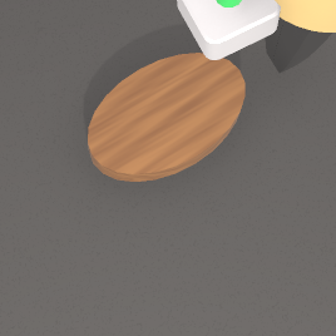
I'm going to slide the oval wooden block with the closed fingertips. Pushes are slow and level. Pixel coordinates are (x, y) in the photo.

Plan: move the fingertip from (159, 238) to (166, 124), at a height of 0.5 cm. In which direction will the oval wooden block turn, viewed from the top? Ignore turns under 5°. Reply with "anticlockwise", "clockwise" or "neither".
neither
